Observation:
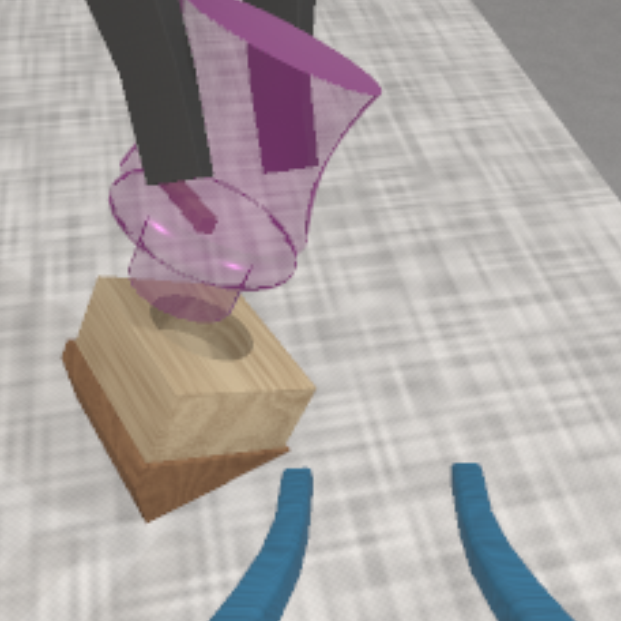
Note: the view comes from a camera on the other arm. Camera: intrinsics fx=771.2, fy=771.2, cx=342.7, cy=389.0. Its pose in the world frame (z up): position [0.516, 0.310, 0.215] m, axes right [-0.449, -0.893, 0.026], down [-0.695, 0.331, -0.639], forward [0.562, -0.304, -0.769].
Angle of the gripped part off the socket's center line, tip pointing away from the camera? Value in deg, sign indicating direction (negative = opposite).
0
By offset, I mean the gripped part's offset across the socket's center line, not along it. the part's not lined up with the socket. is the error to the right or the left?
to the left
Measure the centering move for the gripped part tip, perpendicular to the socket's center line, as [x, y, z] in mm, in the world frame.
[-3.4, -8.2, -4.5]
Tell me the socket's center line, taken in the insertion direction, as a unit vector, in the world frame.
[-0.06, 0.50, -0.87]
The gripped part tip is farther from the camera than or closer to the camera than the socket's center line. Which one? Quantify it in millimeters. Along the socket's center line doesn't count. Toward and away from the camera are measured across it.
2 mm closer
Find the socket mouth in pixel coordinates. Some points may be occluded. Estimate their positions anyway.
(202,326)
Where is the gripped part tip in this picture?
(180,291)
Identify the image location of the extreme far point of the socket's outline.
(211,303)
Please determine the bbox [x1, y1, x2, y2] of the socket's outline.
[150, 294, 252, 360]
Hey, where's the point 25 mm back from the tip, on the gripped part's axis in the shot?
(212,214)
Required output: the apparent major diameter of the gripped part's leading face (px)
106
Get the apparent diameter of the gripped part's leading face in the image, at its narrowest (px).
48
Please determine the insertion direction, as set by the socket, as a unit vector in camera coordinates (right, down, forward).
[-0.44, 0.76, 0.48]
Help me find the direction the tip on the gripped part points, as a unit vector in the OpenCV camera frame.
[-0.44, 0.76, 0.48]
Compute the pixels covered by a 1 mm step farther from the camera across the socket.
1.7
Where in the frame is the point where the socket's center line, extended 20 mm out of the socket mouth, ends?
(228,269)
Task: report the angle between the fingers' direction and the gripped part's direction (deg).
38
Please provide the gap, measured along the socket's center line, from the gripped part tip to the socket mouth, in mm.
9
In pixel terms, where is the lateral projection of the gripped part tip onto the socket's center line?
(213,301)
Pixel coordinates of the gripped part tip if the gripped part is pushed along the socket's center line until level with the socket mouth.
(169,316)
